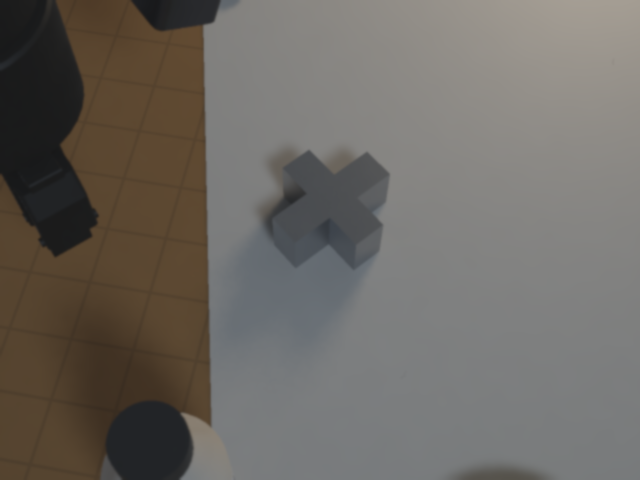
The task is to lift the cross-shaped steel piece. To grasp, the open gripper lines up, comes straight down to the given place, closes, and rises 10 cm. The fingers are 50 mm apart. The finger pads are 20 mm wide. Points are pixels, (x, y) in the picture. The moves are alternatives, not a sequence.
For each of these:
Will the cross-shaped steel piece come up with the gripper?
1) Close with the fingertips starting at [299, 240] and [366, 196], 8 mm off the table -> No
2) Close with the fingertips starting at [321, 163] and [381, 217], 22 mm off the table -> No
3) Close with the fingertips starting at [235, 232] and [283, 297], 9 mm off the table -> No
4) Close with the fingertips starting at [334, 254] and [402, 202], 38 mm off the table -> No
